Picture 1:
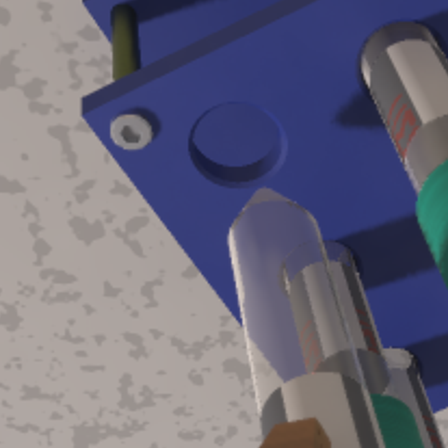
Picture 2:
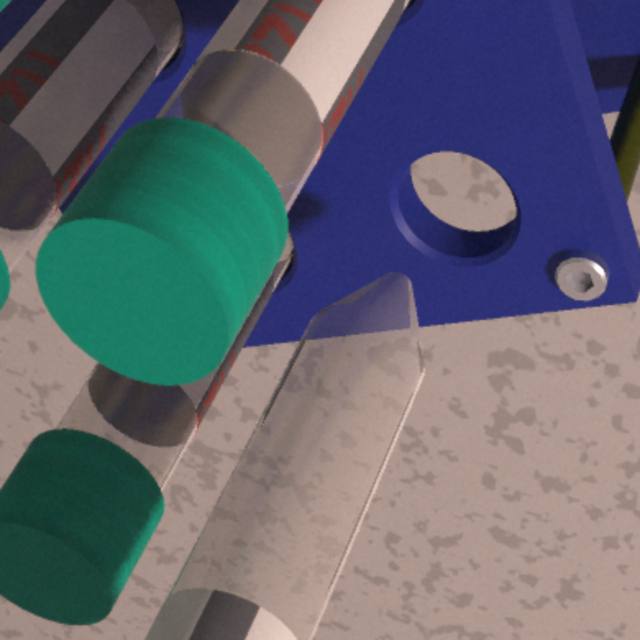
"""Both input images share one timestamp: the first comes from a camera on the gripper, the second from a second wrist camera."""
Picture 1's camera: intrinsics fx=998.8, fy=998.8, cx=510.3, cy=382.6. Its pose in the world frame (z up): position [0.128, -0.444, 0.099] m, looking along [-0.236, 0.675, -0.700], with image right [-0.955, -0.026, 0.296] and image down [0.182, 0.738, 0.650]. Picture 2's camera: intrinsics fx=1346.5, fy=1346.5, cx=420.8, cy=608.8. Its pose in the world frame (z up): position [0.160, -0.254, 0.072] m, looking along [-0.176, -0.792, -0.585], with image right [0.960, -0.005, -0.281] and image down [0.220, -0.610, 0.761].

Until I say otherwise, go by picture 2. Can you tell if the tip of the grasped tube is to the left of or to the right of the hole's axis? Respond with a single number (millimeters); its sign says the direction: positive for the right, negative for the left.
-2.5
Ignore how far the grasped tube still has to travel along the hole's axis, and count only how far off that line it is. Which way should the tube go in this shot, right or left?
It should go right.
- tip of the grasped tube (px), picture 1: [264, 196]
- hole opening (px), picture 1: [238, 146]
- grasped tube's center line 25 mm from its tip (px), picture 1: [286, 285]
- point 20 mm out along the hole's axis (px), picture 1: [251, 206]
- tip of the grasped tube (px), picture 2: [397, 284]
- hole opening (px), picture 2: [454, 210]
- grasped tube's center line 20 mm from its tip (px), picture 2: [343, 399]
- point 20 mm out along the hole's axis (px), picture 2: [408, 313]
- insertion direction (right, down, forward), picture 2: [0.28, -0.76, 0.58]
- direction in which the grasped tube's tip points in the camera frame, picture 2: [0.28, -0.76, 0.58]
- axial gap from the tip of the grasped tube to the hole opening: 16.3 mm
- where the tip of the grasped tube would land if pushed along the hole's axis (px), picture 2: [436, 201]
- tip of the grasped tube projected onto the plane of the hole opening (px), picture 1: [253, 148]
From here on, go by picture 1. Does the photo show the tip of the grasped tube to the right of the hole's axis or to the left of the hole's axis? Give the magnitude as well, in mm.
2.3 mm right
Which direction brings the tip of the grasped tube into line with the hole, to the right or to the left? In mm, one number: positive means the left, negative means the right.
2.3
